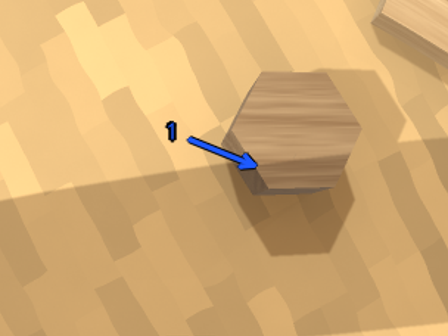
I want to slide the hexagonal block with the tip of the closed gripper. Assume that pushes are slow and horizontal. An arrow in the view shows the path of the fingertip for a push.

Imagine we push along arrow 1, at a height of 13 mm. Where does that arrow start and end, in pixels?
From (190, 139) to (253, 165)

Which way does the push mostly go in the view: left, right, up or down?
right

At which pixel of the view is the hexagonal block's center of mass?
(288, 136)

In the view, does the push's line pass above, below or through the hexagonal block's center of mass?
Below it

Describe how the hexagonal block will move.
It slides, and turns counterclockwise by about 20° (seen from above).
